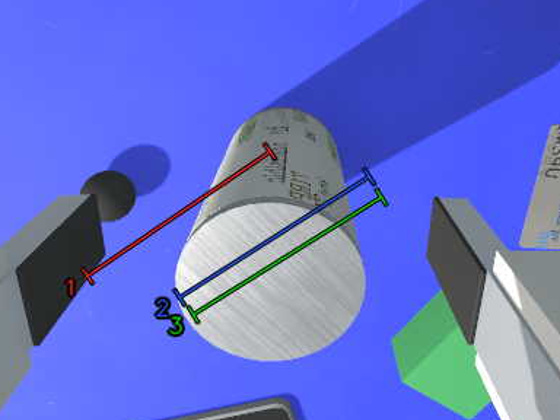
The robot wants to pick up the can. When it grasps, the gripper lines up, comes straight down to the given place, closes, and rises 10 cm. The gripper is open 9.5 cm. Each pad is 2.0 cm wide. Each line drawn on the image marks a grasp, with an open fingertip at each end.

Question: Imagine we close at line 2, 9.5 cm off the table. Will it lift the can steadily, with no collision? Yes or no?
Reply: Yes
